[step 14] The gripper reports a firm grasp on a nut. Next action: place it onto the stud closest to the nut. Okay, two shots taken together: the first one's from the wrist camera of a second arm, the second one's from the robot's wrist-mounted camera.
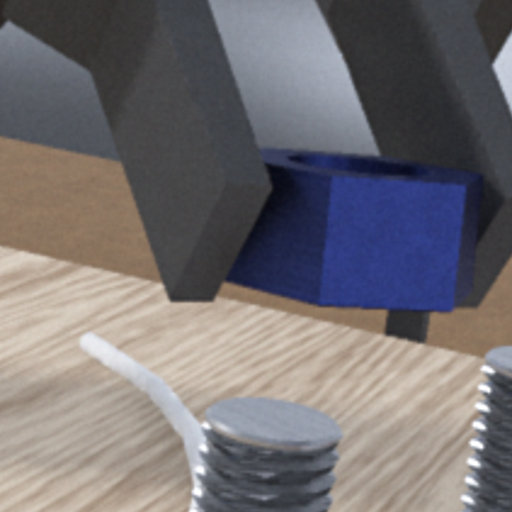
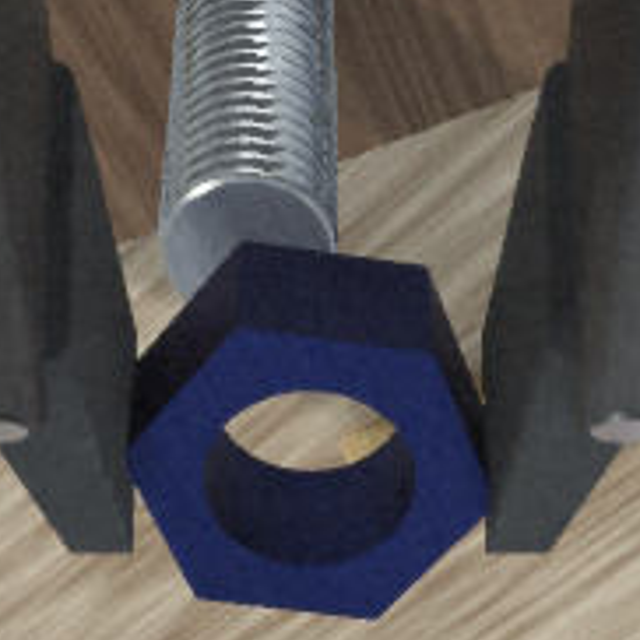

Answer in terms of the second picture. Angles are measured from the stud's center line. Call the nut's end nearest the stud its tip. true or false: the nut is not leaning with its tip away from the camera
false
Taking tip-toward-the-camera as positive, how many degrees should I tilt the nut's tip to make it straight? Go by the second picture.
5 degrees
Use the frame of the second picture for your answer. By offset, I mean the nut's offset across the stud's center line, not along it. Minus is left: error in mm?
5.5 mm
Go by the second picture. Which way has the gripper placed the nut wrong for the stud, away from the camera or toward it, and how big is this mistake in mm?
Away from the camera, 2.3 mm.
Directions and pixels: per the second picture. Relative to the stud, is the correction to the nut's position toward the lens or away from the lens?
Toward the lens
